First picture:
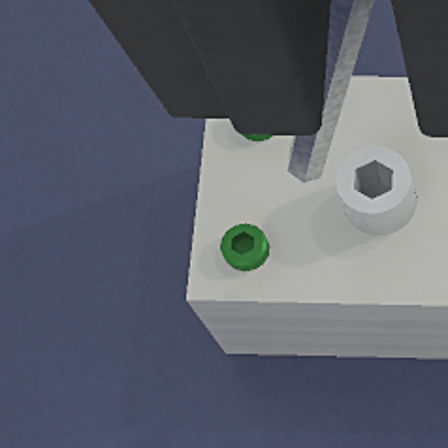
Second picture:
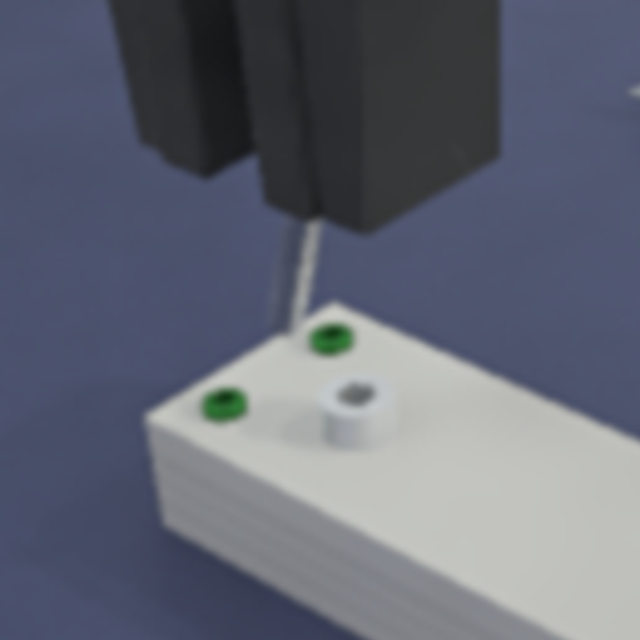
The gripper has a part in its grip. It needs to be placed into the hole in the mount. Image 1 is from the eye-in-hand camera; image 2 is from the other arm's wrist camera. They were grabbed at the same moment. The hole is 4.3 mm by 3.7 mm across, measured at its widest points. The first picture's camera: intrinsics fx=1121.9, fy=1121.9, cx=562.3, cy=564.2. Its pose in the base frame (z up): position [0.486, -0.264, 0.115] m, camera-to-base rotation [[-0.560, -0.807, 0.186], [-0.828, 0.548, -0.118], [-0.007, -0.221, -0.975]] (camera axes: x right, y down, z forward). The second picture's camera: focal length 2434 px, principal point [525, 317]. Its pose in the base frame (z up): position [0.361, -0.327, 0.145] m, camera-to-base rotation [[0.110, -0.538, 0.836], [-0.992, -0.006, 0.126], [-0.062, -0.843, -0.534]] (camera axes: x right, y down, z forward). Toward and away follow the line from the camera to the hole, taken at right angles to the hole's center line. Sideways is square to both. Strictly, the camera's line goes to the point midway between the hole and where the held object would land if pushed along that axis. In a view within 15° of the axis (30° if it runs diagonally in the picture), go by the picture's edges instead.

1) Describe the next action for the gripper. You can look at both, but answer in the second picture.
Tilt the part's upper end 12 degrees to the left and 17 degrees further from the camera, pivoting on its tip. Shift the part 0.0058 m to the right and 0.0011 m nearer to the camera. Then slide it straight in.
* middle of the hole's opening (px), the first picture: [373, 179]
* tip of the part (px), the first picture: [304, 166]
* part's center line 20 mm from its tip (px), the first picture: [341, 31]
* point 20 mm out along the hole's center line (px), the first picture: [330, 40]
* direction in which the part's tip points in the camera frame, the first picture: [-0.35, 0.17, 0.92]
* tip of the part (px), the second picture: [284, 325]
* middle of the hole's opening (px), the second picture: [356, 394]
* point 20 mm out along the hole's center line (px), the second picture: [334, 210]
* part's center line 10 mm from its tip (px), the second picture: [297, 251]
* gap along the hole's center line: 0.0080 m
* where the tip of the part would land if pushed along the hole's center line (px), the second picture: [294, 396]
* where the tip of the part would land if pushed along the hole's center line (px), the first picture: [323, 213]
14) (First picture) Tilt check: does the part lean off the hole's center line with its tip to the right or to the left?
left
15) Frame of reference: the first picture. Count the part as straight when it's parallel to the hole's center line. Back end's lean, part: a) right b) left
a
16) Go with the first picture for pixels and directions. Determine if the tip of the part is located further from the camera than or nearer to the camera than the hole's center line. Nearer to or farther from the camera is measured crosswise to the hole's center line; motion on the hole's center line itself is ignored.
nearer
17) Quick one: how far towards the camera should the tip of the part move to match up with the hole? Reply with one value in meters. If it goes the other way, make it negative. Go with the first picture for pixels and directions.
-0.0018
